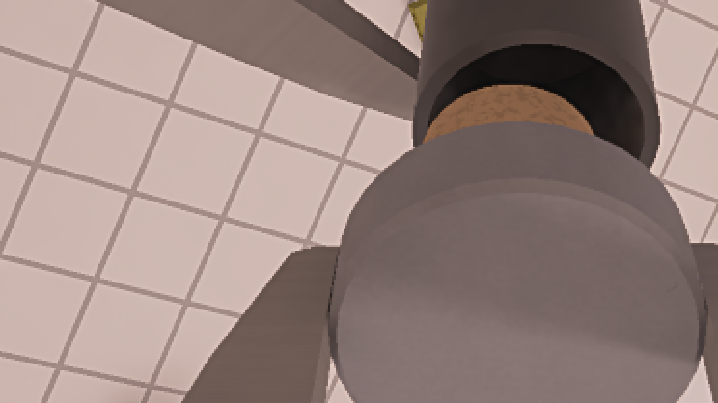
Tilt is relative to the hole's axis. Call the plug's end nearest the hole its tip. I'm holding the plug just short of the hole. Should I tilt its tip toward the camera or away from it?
Toward the camera.

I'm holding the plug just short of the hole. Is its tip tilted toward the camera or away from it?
Away from the camera.

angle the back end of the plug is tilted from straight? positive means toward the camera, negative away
+5°

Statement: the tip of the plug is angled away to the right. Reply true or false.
false

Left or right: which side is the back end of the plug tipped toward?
Right

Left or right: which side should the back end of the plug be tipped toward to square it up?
Left

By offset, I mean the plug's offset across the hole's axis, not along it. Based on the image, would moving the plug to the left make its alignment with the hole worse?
Yes

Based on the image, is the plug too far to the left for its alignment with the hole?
Yes
